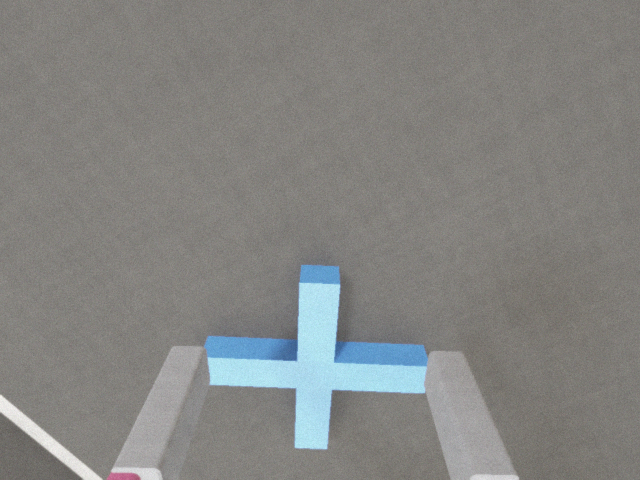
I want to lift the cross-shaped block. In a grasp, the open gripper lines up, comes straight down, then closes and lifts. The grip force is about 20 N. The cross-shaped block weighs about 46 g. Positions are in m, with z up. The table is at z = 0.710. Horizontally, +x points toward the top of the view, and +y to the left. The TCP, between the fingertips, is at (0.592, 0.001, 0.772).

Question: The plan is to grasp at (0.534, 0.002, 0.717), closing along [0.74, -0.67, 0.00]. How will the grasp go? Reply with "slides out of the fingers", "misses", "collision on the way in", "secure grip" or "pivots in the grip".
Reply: secure grip
